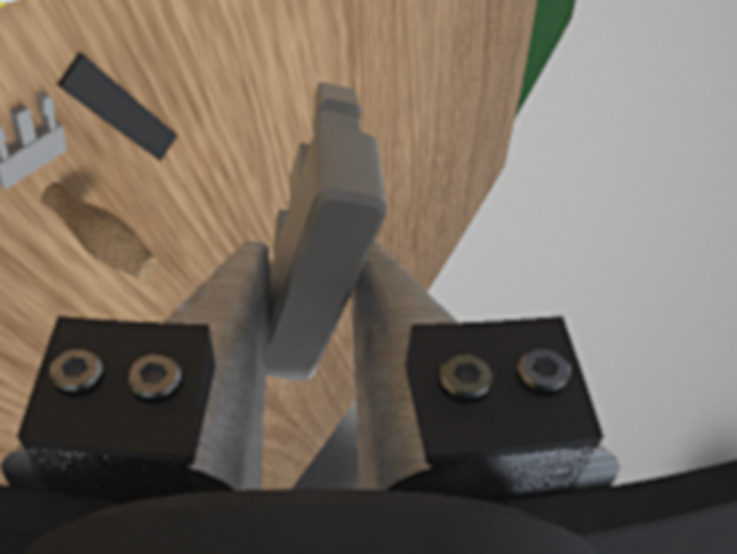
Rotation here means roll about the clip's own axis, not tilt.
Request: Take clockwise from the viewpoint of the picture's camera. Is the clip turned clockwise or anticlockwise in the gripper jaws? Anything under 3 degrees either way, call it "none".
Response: clockwise
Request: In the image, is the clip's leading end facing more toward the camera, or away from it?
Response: away
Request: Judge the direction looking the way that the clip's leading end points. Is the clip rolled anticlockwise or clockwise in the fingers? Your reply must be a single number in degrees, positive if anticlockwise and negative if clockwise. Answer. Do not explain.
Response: -15
